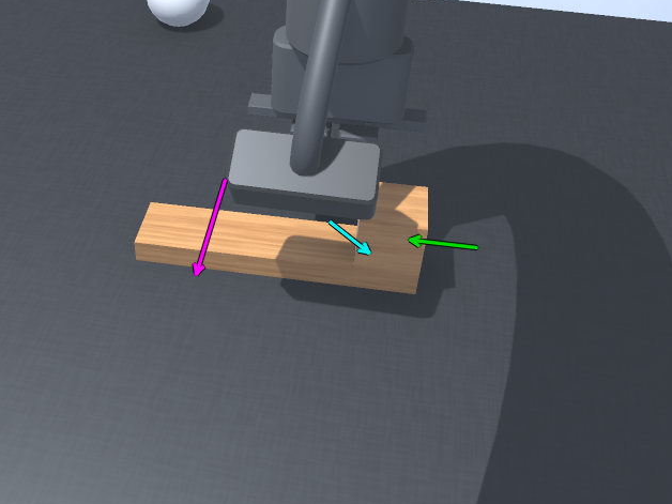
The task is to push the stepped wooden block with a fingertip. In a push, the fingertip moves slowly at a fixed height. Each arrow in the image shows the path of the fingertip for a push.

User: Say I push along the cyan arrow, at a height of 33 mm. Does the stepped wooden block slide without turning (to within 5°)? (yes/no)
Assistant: yes
